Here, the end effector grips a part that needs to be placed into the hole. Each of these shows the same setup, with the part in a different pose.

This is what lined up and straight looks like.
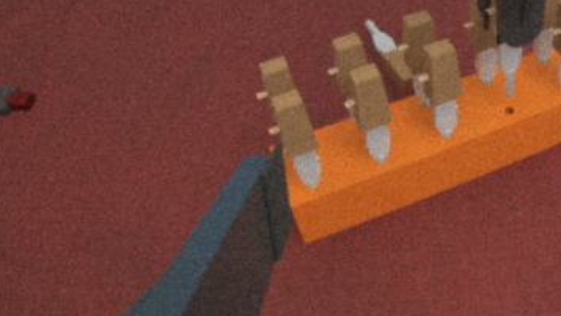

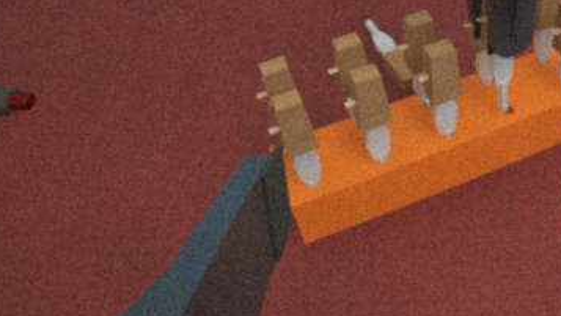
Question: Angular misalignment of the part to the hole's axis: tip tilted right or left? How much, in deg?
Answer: 1° right

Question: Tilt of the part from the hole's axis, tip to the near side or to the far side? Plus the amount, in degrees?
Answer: 5° to the near side

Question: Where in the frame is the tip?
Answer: (503, 108)

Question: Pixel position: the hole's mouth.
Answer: (509, 110)

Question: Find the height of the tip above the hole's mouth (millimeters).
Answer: 4.1
